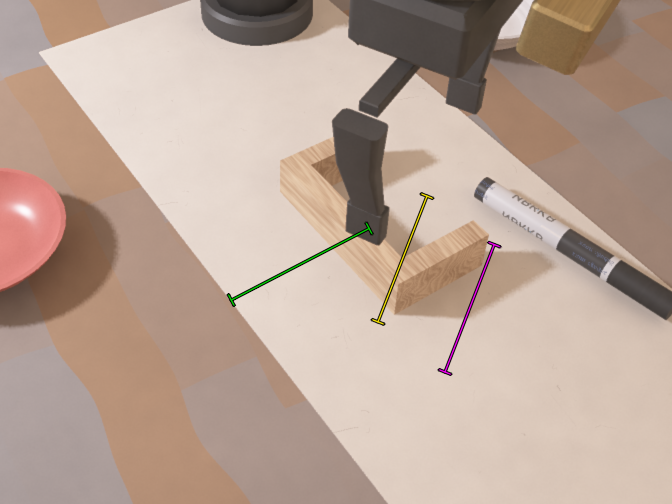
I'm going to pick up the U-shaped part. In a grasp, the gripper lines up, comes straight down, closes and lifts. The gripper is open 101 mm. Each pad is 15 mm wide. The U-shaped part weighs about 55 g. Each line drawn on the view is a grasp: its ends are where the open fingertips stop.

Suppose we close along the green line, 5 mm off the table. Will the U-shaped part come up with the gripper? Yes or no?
Yes
